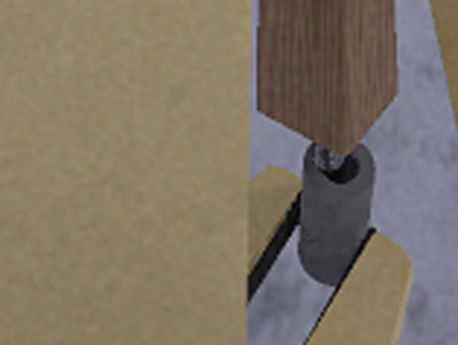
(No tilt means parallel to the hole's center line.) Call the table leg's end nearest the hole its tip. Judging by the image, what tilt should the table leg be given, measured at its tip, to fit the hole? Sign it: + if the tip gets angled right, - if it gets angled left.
-4°

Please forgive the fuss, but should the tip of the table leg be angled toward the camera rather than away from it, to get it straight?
No

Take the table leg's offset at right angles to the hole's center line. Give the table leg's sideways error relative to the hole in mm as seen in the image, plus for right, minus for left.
-2.1 mm

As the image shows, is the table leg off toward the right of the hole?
No

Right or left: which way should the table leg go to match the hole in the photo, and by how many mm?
Right, 2.1 mm
